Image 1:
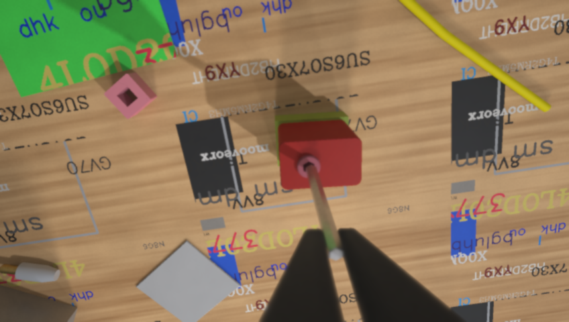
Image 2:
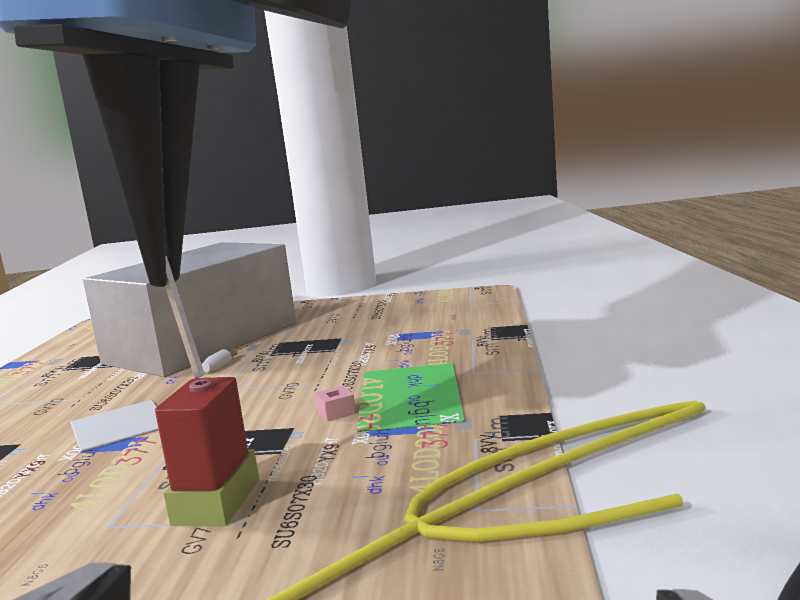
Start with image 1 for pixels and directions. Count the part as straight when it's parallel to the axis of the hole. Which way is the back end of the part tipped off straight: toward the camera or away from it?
The back end is tipped away from the camera.
